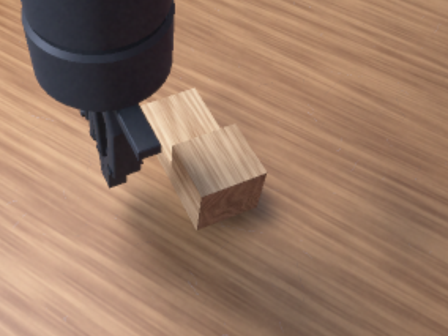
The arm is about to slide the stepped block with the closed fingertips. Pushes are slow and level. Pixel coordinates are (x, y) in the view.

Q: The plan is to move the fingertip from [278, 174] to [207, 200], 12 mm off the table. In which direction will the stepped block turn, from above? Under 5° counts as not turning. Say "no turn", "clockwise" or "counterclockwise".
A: clockwise
